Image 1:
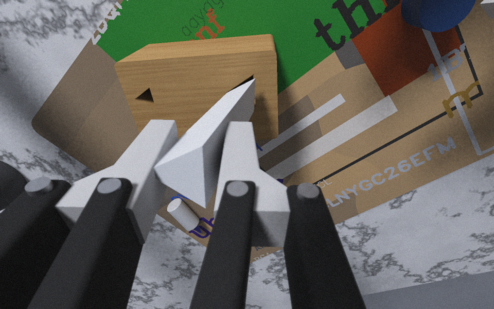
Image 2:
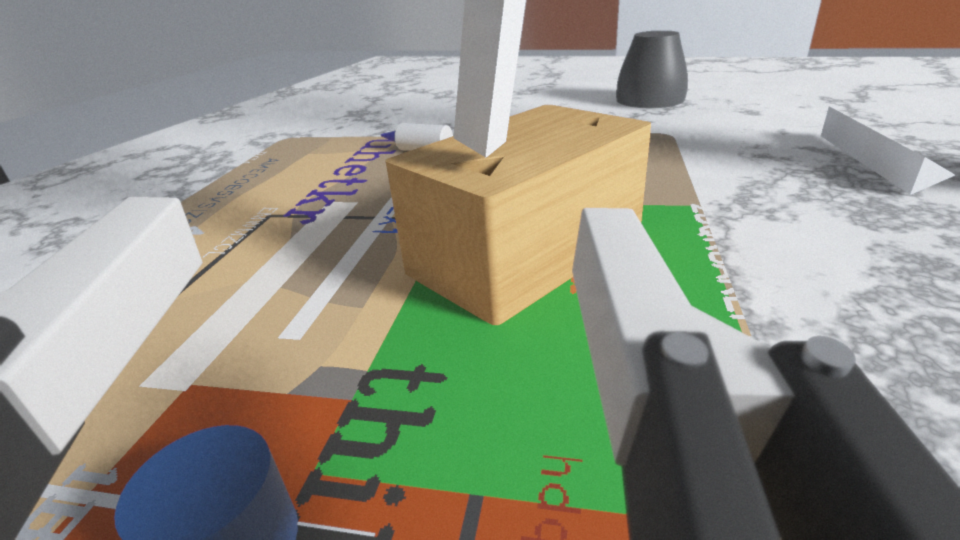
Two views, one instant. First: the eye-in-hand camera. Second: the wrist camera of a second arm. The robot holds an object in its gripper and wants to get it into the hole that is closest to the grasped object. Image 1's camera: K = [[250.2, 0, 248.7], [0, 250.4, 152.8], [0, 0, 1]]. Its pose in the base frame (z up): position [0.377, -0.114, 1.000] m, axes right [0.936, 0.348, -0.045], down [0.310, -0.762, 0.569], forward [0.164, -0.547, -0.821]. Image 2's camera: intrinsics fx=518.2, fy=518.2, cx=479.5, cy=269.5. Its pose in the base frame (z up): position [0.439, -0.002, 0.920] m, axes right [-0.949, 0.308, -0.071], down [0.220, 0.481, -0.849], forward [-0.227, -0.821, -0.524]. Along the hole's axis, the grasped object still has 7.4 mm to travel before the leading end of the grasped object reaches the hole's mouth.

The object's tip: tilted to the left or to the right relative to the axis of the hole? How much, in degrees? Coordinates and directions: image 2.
left, 10°

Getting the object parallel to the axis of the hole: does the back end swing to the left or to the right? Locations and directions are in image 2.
left

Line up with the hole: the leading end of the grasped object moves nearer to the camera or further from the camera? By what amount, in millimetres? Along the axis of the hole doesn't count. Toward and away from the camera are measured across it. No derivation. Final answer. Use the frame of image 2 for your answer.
further, 1.4 mm

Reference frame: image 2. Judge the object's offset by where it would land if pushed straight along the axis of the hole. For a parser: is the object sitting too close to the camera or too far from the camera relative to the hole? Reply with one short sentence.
It is too close to the camera.

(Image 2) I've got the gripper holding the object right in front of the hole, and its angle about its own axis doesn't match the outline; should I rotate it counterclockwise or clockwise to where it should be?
Rotate it 6° counterclockwise.

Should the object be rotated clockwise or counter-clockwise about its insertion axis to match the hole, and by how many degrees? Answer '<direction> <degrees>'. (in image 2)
counter-clockwise 6

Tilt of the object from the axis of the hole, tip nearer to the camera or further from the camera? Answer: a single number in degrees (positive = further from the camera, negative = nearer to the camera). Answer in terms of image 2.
2
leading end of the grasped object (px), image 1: (245, 94)
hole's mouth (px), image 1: (245, 91)
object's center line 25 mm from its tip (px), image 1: (236, 106)
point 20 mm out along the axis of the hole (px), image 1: (243, 105)
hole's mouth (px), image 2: (481, 164)
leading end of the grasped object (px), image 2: (481, 145)
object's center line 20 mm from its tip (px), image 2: (488, 85)
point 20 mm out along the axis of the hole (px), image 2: (477, 107)
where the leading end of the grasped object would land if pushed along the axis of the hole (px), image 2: (483, 165)
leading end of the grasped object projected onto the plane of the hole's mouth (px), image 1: (246, 89)
